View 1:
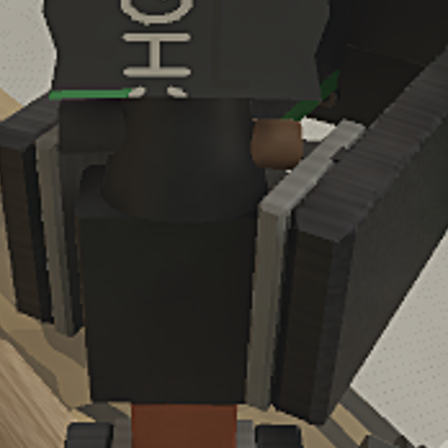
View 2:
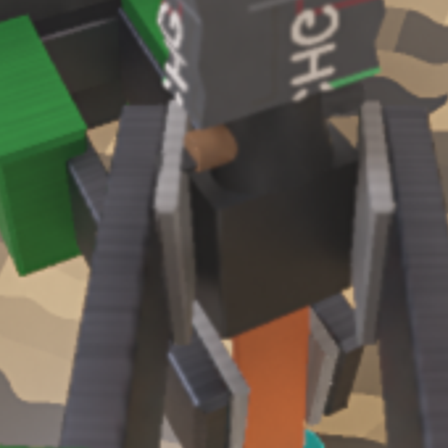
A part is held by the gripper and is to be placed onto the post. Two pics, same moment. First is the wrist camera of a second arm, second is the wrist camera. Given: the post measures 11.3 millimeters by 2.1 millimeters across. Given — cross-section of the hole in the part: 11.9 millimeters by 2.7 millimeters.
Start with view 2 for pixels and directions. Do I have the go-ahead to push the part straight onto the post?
Yes. It's lined up and straight, so guide it straight on.

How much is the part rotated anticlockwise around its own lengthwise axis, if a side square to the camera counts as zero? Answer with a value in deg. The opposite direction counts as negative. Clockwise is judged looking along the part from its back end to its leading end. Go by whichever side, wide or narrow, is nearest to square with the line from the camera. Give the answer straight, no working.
29

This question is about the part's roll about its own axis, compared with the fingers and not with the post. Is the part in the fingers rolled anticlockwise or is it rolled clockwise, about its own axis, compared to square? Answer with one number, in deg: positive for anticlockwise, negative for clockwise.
29
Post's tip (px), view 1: [184, 398]
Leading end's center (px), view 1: [183, 374]
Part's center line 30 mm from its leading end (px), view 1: [185, 107]
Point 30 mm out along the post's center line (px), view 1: [186, 144]
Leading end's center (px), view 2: [271, 291]
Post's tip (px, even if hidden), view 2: [270, 309]
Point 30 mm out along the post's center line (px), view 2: [271, 127]
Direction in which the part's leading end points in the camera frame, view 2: [-0.02, 0.75, 0.67]
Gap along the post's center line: 3.5 mm
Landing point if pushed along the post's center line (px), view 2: [271, 309]
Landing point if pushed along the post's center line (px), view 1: [183, 398]

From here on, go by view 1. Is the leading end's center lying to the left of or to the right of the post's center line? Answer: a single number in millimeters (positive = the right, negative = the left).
-0.1
